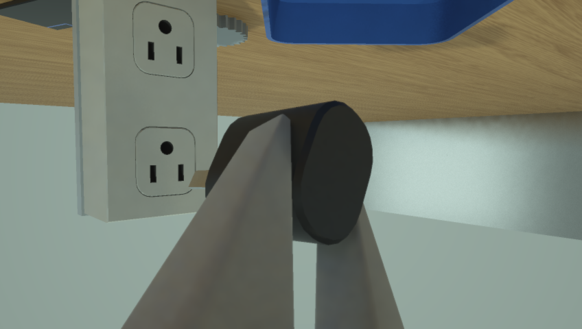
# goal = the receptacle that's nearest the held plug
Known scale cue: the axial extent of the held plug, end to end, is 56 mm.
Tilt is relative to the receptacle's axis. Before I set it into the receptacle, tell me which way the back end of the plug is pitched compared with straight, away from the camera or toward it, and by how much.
Away from the camera by 5°
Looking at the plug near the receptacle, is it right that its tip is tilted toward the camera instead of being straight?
Yes
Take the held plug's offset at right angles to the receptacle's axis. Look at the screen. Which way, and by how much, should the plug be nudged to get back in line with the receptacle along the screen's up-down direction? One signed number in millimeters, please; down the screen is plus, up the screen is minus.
-3.7 mm
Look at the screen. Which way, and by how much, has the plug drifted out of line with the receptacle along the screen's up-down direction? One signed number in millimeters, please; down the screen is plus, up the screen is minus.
+3.7 mm
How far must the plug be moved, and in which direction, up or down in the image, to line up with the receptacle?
3.7 mm up
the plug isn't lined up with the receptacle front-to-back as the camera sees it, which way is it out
forward, toward the camera
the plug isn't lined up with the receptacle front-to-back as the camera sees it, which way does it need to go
back, away from the camera
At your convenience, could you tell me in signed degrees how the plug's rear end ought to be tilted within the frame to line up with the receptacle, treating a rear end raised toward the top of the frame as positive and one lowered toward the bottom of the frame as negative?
-4°
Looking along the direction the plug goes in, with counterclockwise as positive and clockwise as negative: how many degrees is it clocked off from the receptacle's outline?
-30°
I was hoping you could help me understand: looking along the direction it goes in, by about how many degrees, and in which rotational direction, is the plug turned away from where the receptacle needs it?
30° clockwise
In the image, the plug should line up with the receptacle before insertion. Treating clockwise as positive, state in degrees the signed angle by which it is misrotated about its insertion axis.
+30°
